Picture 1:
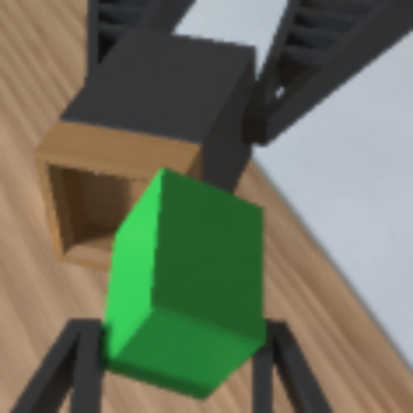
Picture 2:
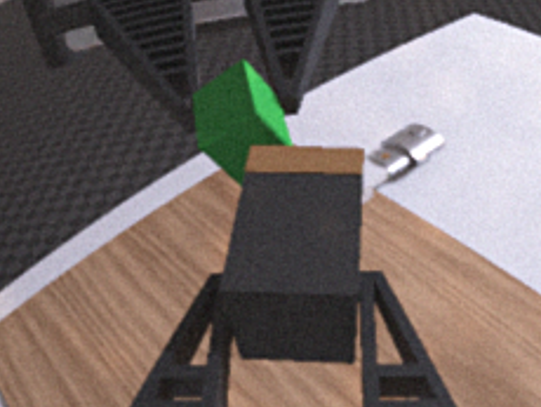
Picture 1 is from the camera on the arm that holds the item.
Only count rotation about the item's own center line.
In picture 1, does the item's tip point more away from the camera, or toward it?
Away

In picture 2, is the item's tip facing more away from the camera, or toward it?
Toward

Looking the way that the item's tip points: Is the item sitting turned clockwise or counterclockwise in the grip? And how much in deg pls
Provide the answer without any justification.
Clockwise, 30°
